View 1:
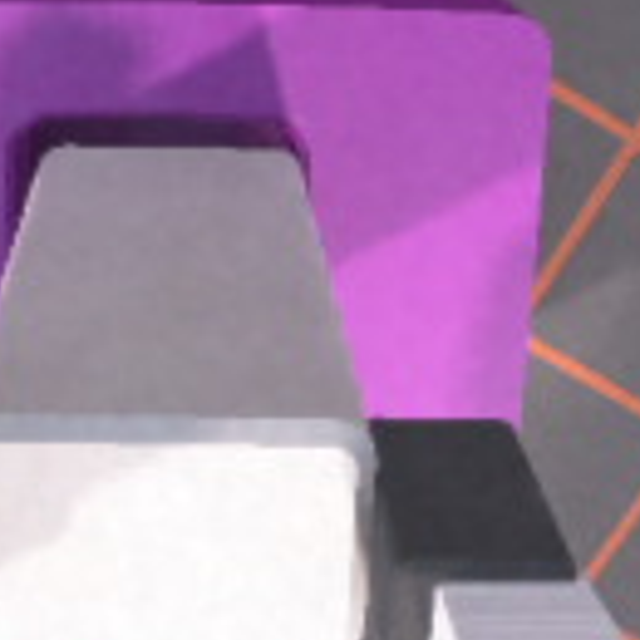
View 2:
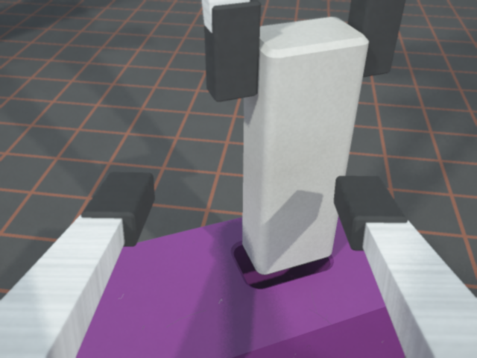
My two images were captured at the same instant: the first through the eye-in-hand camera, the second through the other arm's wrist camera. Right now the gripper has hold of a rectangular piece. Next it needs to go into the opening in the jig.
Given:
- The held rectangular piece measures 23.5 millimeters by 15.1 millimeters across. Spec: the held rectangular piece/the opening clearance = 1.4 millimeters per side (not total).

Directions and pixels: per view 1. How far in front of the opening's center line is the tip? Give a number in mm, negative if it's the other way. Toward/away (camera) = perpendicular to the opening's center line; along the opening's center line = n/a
0

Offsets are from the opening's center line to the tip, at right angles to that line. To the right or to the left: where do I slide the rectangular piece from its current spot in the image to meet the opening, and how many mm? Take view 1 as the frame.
To the left, 1 mm

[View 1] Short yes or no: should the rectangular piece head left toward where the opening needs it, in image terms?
Yes

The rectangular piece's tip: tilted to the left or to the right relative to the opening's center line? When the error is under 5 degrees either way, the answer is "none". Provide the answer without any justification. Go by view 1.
none

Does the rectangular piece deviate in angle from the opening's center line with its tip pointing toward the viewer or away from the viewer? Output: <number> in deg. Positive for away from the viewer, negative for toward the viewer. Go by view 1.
+0.3

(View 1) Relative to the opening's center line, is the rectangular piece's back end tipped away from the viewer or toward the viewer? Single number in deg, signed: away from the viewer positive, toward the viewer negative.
-0.3

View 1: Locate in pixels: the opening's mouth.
(156, 215)

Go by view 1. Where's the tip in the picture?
(169, 225)

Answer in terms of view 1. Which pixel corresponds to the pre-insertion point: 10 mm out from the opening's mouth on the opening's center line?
(155, 247)

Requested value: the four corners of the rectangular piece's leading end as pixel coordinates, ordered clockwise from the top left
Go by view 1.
(52, 155), (288, 159), (283, 294), (53, 290)

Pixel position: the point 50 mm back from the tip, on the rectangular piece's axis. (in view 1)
(163, 442)

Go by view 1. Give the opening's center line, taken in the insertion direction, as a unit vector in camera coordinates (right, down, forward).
[0.01, -0.40, 0.92]

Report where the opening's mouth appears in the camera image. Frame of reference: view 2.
(281, 255)

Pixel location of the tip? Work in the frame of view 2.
(286, 249)

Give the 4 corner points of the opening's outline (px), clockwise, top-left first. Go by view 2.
(230, 245), (307, 225), (335, 265), (251, 289)

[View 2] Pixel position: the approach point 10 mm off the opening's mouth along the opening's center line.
(284, 231)

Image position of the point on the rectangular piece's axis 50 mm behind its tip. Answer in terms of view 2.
(300, 97)

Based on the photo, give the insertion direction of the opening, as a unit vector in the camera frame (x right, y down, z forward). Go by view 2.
[-0.01, 0.79, 0.62]

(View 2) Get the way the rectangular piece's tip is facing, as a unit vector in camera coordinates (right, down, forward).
[-0.01, 0.79, 0.61]

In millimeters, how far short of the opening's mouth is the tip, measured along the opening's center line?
2 mm

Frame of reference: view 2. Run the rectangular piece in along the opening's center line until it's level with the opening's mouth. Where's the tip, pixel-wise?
(285, 255)

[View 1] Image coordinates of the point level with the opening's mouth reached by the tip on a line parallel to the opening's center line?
(169, 218)
